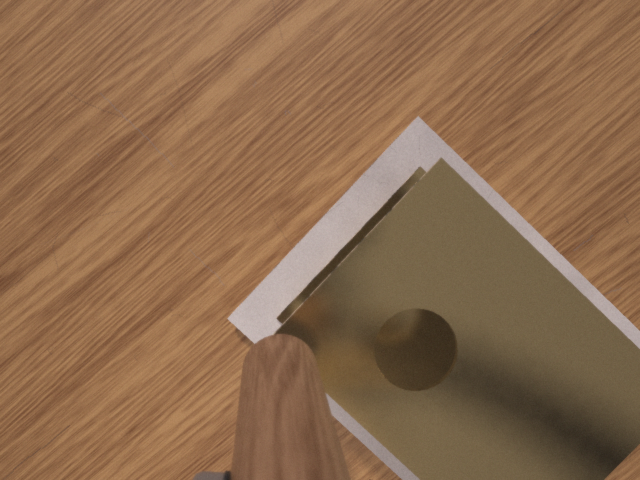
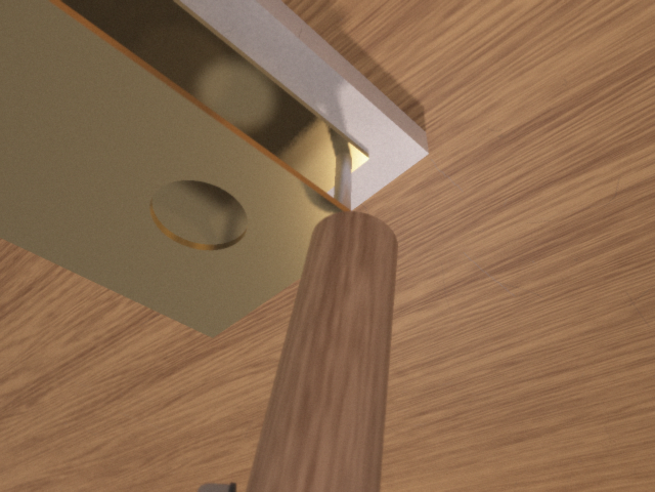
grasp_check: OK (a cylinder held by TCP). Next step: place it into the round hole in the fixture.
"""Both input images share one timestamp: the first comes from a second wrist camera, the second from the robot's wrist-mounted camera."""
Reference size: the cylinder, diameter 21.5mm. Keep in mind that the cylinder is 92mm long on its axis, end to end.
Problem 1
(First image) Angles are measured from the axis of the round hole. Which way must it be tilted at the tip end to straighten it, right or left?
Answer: right
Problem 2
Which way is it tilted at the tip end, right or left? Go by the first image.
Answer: left
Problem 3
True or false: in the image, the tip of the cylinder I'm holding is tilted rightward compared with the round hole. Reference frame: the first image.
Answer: False
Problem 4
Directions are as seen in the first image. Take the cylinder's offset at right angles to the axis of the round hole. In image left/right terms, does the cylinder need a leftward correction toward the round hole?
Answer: No
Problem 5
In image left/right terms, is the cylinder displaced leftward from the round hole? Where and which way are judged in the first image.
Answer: Yes
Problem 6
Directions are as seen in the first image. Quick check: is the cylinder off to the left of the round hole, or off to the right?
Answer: It's off to the left.
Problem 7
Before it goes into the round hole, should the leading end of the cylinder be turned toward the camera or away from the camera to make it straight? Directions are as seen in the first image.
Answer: away
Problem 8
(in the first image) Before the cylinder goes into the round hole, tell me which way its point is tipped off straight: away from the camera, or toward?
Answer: Toward
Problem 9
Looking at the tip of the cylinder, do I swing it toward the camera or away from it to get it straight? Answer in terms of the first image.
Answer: Away
